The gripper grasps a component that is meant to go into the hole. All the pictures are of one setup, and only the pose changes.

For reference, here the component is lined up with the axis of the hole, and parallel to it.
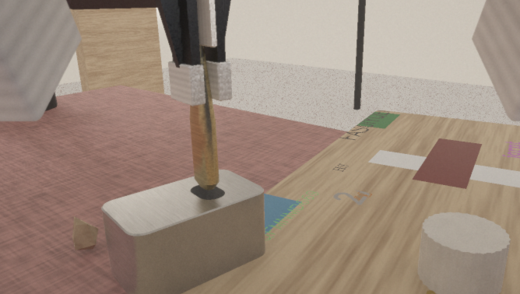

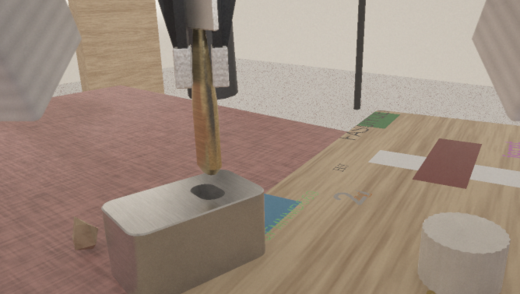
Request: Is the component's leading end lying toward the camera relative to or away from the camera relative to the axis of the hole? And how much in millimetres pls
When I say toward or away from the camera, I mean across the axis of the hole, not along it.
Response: away, 3.1 mm
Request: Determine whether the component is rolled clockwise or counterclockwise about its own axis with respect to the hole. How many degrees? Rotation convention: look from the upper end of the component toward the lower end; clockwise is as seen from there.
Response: counterclockwise, 0.1°
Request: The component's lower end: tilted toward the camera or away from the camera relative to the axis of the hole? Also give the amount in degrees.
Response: toward, 0.1°

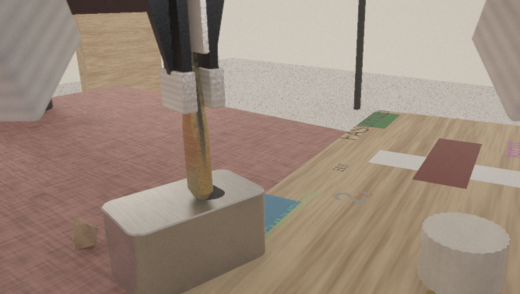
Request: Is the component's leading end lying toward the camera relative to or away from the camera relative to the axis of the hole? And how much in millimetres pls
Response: toward, 6.6 mm
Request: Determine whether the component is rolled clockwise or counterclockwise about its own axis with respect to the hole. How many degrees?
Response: 0.0°
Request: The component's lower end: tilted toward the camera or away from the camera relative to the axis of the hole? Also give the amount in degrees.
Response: 0.0°

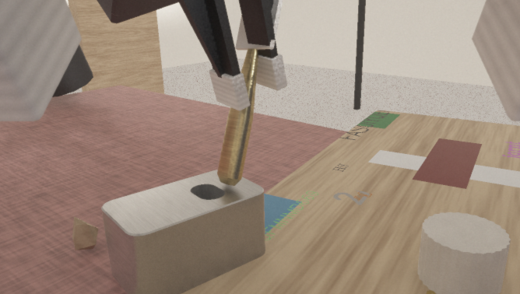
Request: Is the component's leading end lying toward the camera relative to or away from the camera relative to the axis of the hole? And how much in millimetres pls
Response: away, 3.6 mm
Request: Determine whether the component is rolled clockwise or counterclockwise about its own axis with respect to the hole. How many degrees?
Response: 0.0°
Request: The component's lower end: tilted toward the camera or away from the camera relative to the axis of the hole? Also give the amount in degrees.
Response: toward, 15.5°
